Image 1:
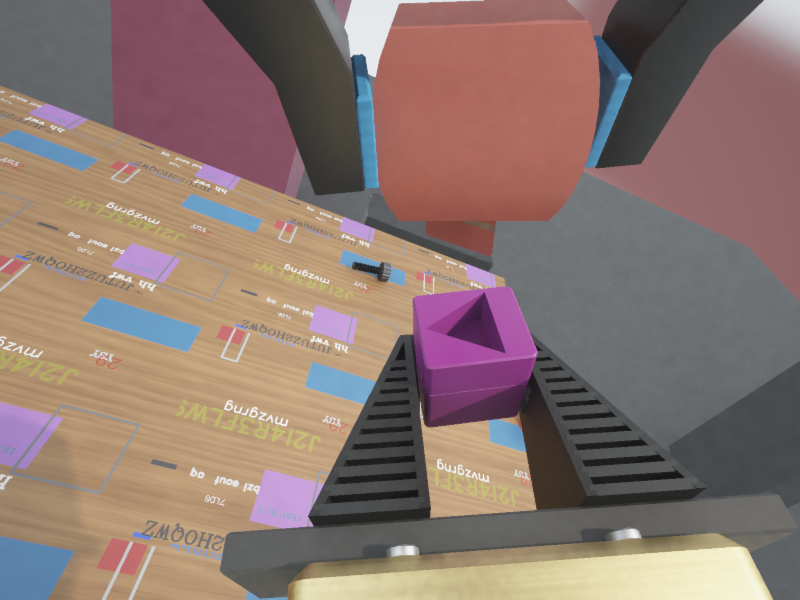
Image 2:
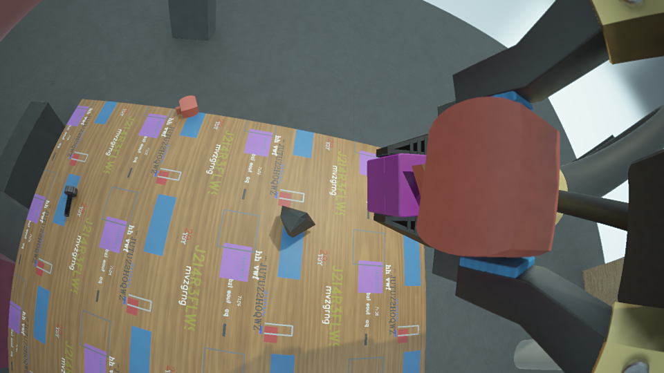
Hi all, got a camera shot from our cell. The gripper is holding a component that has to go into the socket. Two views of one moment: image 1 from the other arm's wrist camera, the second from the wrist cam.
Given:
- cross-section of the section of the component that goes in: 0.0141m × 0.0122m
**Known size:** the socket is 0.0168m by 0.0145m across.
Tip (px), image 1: (467, 235)
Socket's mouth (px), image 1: (471, 323)
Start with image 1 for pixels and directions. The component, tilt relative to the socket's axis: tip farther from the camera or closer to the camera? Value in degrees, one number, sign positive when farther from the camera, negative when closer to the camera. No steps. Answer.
-4.0
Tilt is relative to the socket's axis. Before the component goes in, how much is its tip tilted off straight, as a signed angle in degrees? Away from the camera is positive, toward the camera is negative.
-4.0°
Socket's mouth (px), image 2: (421, 185)
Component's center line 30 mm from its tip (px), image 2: (511, 182)
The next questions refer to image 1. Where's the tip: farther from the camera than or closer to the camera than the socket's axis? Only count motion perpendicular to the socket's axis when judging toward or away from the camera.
Farther
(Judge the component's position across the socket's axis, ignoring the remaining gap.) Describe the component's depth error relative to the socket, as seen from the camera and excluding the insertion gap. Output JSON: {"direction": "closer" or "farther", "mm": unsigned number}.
{"direction": "farther", "mm": 9.3}
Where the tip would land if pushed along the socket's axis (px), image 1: (462, 290)
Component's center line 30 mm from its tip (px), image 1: (479, 70)
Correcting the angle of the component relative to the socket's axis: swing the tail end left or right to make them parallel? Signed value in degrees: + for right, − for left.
1.4
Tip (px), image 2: (428, 184)
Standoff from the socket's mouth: 15.2 mm
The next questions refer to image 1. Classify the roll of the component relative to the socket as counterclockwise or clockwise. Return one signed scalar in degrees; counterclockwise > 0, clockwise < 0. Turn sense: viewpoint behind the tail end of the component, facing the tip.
-10.7
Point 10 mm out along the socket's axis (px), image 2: (440, 184)
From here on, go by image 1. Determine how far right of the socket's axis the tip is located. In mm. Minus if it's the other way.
-2.8
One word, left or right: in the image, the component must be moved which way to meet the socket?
right
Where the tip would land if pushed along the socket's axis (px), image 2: (399, 185)
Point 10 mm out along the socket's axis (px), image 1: (476, 289)
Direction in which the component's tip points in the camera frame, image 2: [-0.27, 0.00, 0.96]
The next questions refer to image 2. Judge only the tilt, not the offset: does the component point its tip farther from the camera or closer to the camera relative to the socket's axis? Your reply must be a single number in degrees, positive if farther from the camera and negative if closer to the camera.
4.2
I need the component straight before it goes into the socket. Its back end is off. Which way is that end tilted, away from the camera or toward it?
Toward the camera.
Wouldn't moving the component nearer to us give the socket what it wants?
No
